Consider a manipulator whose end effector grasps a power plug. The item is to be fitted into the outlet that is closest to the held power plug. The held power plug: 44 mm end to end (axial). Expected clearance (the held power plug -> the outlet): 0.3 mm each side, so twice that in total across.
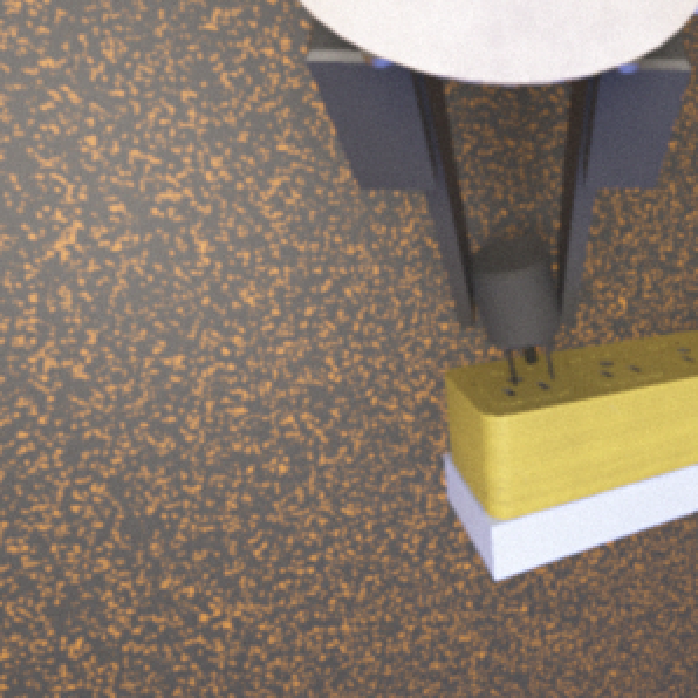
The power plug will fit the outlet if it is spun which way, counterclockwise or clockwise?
counterclockwise
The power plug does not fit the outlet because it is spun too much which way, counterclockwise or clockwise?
clockwise
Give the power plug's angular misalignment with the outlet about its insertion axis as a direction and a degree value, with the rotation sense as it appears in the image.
clockwise 21.2 deg
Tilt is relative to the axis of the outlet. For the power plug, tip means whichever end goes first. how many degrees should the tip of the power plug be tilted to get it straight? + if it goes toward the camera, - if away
+14.5°
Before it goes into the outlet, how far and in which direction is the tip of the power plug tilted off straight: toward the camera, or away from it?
14.5° away from the camera
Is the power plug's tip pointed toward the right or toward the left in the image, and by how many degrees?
Toward the right, 8.4°
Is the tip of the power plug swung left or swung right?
It's swung right.
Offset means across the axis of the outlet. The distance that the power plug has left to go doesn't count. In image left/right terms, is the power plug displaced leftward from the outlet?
No
